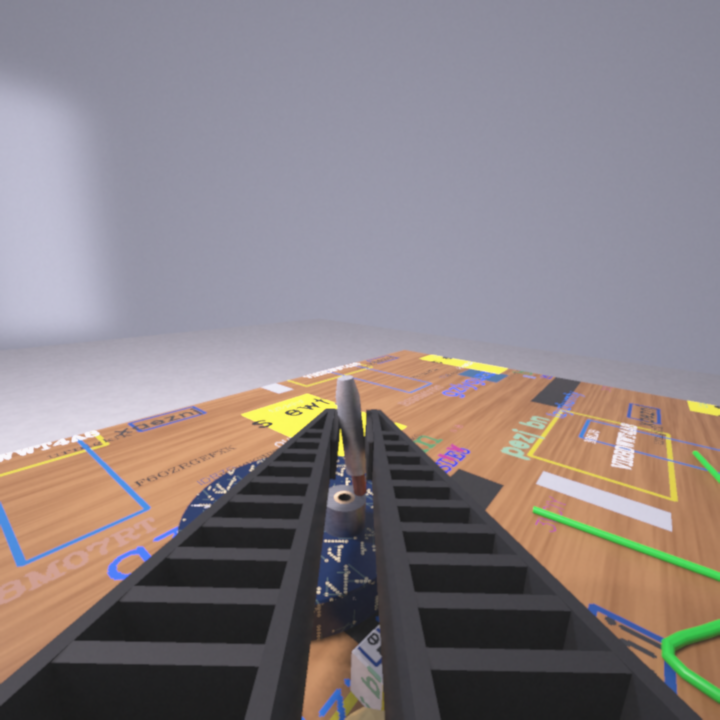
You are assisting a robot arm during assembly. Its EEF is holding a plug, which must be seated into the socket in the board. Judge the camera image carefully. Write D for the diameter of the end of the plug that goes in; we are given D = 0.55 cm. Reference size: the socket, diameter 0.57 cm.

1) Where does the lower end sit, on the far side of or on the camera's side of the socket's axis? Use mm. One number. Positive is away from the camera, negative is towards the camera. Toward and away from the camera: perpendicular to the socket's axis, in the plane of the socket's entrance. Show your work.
Lower end at [360, 493], socket at [344, 497]
Gap along the axis ≈ 1.4 mm
Pushed straight in, it lands at [360, 496]
Its miss has a component of 1.1 px away from the camera
Scale that way ≈ 1.47 px/mm
Offset = 1.1 / 1.47 = 0.7 mm
So: 0.7
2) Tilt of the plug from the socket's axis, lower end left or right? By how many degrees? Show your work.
Lower end at [360, 493]
30 mm back along its center line: [351, 426]
If it were straight, that would be at [363, 425]
The difference has a component of 11.5 px left
At about 2.55 px/mm, that's 11.5 / 2.55 = 4.5 mm
Its upper end leans asin(4.5 / 30) = 9° that way, so its lower end points right
So: Right, 9°
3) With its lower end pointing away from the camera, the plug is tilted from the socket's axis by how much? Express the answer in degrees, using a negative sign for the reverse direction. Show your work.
Lower end at [360, 493]
30 mm back along its center line: [351, 426]
If it were straight, that would be at [363, 425]
The difference has a component of 0.0 px towards the camera
At about 1.05 px/mm, that's 0.0 / 1.05 = 0.0 mm
Its upper end leans asin(0.0 / 30) = 0° that way
So: 0
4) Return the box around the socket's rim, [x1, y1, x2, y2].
[337, 493, 351, 501]
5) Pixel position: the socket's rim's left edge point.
[337, 497]
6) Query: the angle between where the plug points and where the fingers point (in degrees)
90°
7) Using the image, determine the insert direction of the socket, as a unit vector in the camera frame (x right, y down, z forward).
[-0.03, 0.97, 0.23]
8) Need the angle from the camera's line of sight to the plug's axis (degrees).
56°
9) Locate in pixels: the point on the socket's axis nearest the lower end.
[344, 494]
